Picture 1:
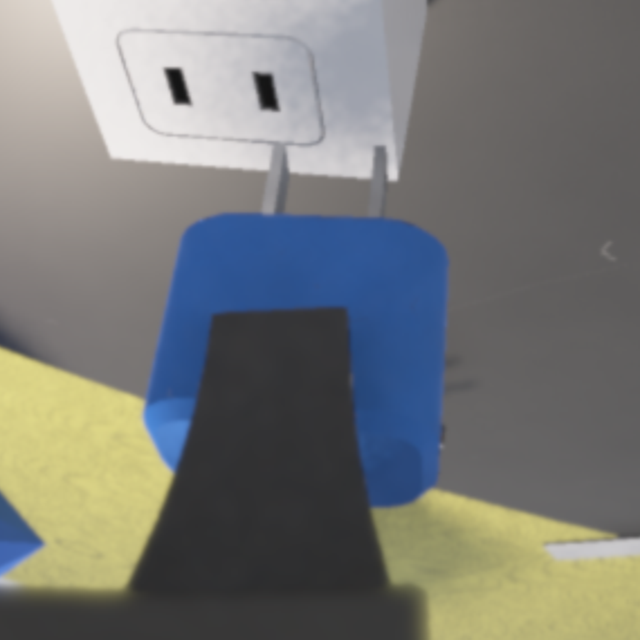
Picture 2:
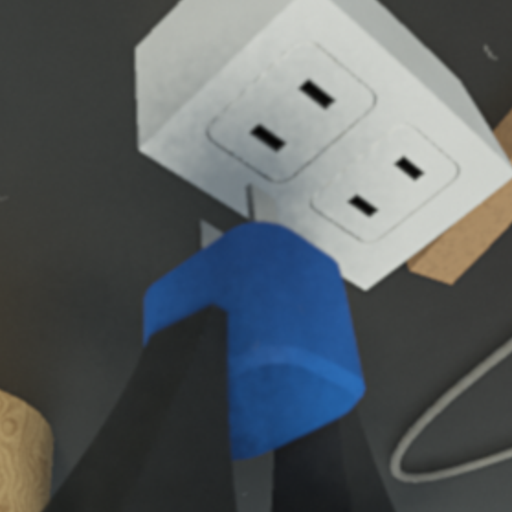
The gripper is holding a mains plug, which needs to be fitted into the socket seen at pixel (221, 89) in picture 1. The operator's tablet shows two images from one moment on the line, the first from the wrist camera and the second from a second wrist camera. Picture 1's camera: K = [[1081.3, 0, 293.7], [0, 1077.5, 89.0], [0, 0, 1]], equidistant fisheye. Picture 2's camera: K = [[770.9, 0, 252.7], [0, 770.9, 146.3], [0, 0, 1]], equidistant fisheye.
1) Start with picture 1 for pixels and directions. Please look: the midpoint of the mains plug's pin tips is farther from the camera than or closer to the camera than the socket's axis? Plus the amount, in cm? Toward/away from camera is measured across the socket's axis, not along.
closer, 0.53 cm
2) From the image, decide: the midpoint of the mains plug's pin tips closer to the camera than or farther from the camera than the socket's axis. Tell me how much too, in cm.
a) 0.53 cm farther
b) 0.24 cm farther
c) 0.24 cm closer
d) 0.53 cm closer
d
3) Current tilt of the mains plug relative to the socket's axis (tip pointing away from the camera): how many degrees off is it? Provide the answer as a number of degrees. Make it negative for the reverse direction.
1
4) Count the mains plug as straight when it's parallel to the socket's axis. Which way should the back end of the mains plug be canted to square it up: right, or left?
It should be canted left.
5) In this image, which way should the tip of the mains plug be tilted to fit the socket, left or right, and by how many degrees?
Right, 4 degrees
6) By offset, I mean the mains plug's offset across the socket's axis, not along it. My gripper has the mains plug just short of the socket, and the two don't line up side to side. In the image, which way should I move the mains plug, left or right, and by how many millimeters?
Left, 16.4 mm
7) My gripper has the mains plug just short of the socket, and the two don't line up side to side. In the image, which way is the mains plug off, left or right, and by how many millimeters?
Right, 16.4 mm
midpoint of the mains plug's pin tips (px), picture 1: (331,157)
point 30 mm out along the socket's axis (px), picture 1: (162,270)
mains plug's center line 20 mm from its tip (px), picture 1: (314,290)
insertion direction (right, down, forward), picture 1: [0.20, -0.73, 0.66]
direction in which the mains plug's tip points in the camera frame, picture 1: [0.12, -0.73, 0.67]
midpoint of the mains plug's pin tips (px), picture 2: (234,210)
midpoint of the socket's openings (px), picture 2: (292,116)
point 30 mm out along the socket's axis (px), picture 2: (327,229)
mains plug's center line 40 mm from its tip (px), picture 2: (253,402)
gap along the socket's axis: 1.05 cm
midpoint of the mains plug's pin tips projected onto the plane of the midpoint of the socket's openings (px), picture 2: (227,173)
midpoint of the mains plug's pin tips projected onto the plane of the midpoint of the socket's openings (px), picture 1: (345,97)
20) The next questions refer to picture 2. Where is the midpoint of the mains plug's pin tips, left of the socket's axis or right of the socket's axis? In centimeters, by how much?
left, 1.43 cm
